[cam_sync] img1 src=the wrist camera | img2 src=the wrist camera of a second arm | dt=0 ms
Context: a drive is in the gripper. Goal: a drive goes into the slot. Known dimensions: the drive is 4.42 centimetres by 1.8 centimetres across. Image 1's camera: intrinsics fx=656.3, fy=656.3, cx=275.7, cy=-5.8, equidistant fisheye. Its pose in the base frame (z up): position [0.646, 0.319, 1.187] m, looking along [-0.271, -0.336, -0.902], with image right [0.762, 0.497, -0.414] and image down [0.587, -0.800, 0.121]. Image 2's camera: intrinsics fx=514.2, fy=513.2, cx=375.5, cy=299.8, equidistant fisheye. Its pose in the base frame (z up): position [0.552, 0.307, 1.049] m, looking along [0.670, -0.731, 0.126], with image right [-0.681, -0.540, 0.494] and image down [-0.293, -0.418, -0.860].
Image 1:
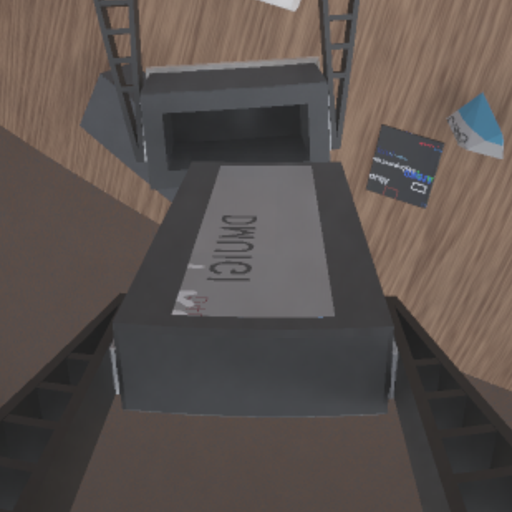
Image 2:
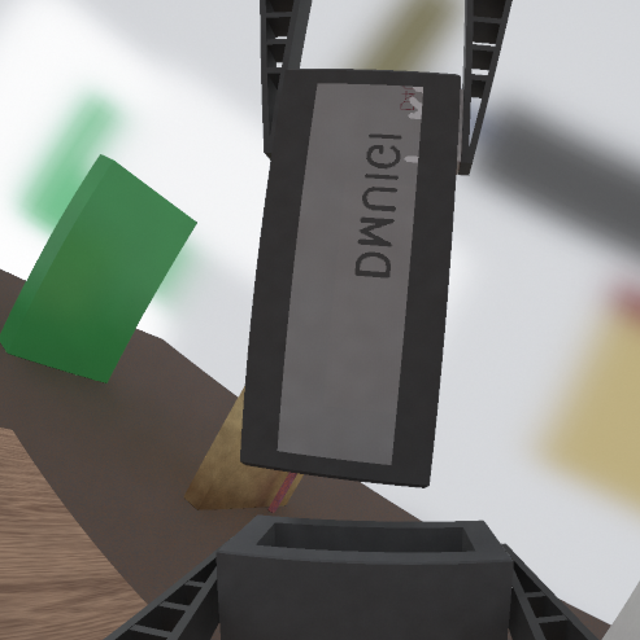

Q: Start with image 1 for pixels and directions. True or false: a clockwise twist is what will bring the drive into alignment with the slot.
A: False

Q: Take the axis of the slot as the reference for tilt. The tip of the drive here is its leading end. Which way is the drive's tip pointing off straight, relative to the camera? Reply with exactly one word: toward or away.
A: away

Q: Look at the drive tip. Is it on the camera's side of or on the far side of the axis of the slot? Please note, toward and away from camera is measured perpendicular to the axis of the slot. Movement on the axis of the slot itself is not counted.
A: far side

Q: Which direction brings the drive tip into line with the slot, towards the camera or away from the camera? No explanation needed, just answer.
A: towards

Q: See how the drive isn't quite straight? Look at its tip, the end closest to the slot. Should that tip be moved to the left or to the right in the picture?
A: Left

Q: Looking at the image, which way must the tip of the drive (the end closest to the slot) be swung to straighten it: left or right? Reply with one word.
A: left
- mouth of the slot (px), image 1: (237, 138)
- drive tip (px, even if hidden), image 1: (266, 189)
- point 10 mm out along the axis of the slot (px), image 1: (237, 149)
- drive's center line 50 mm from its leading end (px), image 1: (261, 257)
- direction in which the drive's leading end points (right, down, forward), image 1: [0.01, -0.02, 1.00]
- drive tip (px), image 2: (337, 469)
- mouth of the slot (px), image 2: (366, 538)
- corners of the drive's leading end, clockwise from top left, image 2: (245, 465), (264, 451), (424, 471), (424, 488)
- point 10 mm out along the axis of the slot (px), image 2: (367, 496)
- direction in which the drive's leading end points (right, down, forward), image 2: [-0.09, 0.99, -0.07]
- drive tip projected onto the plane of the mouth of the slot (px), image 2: (337, 523)
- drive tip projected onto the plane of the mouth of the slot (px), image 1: (264, 172)
